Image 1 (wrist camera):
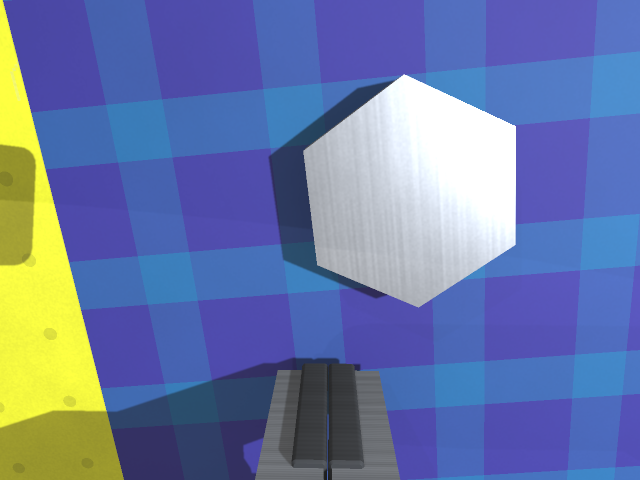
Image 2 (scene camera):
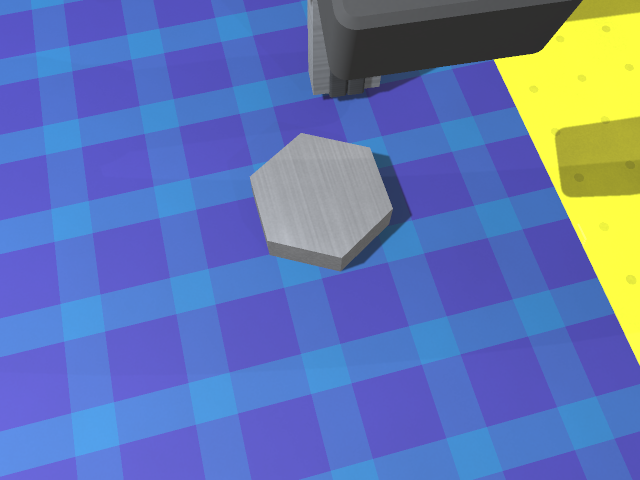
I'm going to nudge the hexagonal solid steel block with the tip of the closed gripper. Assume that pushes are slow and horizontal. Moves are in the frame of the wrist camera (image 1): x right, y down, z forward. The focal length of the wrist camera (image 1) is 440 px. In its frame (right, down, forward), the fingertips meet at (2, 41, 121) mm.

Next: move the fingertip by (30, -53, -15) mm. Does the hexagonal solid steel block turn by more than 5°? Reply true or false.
true

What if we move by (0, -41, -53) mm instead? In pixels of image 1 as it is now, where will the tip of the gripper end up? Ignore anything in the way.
(334, 236)
